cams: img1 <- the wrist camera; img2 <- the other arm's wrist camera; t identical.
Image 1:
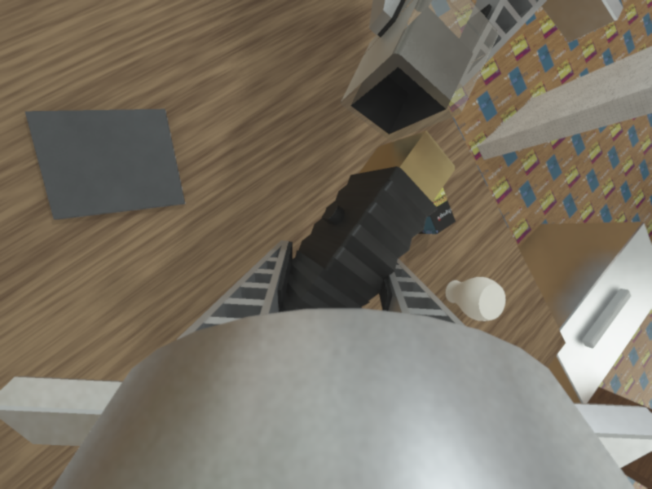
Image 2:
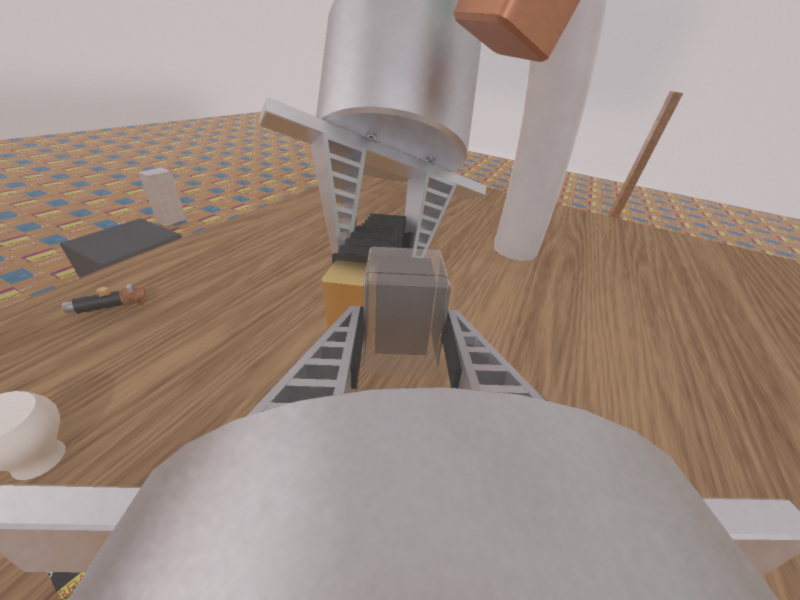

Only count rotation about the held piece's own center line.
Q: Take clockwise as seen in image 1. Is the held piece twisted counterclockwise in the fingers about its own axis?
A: no
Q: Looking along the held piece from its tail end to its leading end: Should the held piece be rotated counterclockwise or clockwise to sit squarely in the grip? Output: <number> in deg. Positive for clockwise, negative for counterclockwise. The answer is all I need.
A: -24.2
